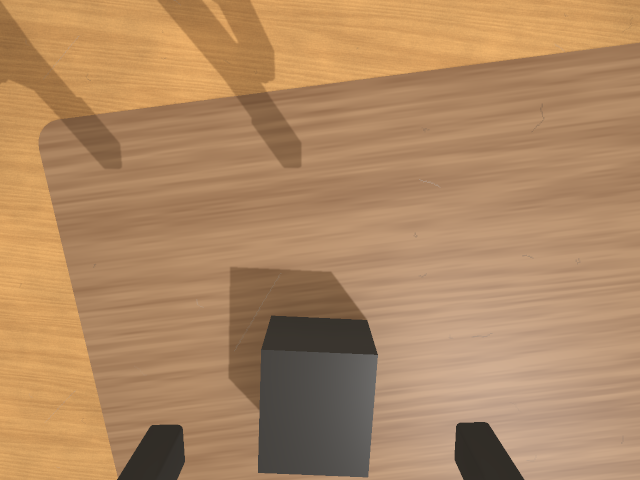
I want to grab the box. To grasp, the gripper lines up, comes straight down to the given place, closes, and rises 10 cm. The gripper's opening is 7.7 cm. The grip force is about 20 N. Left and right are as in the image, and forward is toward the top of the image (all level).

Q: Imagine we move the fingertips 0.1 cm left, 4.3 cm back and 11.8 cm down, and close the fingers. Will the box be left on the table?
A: No.

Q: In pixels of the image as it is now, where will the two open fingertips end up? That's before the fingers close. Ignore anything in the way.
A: [248, 378] and [384, 377]

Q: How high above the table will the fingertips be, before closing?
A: 0.3 cm

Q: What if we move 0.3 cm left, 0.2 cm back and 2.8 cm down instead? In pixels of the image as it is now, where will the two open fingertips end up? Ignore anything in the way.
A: [201, 395] and [421, 394]

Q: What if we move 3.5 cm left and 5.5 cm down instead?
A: [139, 358] and [328, 356]

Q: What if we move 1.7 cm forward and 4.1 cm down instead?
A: [215, 330] and [423, 328]

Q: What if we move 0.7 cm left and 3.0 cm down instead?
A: [190, 389] and [409, 387]

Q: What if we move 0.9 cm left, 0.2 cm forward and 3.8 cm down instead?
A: [189, 372] and [397, 370]

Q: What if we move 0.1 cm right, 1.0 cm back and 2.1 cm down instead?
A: [207, 429] and [436, 427]
